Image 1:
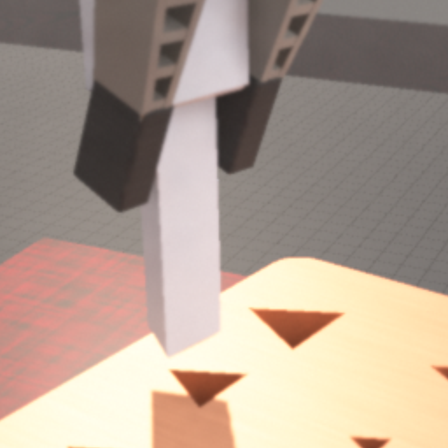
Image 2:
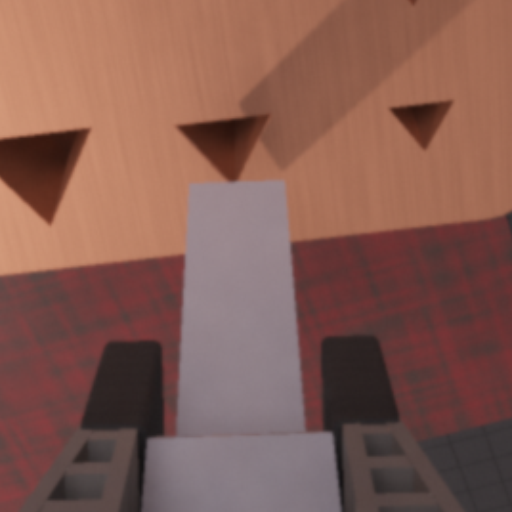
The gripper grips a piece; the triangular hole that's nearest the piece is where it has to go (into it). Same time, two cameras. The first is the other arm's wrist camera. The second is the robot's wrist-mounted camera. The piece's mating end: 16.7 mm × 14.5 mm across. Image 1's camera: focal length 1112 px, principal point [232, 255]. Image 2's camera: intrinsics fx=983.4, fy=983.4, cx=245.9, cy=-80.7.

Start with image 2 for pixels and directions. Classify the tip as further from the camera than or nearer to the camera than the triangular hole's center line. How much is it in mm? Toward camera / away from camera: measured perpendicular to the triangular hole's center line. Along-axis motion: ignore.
further, 6 mm
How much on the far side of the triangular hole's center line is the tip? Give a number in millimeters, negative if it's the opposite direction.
+6
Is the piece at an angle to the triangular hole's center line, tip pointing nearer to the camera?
yes
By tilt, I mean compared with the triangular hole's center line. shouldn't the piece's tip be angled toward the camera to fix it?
no
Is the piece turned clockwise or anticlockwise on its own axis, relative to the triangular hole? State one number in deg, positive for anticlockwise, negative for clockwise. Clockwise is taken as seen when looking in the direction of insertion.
-6
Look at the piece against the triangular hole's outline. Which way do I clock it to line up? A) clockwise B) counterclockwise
B
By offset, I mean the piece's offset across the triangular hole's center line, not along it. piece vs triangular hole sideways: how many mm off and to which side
2 mm, right
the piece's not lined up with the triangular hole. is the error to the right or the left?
to the right
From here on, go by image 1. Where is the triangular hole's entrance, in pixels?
[205, 382]
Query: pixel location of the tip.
[179, 342]
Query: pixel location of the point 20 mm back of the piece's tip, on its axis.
[175, 255]
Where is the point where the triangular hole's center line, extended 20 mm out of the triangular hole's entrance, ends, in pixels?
[205, 298]
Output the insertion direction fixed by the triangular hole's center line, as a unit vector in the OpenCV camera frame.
[-0.01, 0.92, 0.39]
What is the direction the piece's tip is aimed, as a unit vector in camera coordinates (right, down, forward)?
[0.02, 0.93, 0.37]
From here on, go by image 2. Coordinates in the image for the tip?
[237, 200]
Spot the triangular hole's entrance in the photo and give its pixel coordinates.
[227, 143]
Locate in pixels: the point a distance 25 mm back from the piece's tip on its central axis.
[239, 309]
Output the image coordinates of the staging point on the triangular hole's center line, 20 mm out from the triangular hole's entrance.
[226, 215]
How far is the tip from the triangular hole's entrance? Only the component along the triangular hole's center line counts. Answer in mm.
8 mm
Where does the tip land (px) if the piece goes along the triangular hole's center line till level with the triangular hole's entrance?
[237, 170]
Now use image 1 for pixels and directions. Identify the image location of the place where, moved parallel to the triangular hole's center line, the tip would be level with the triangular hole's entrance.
[179, 376]
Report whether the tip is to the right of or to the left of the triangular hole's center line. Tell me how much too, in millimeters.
left, 6 mm
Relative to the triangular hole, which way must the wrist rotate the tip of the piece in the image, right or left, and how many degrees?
Left, 2 degrees
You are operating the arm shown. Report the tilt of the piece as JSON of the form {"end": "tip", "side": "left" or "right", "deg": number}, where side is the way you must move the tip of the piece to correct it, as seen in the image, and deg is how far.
{"end": "tip", "side": "left", "deg": 2}
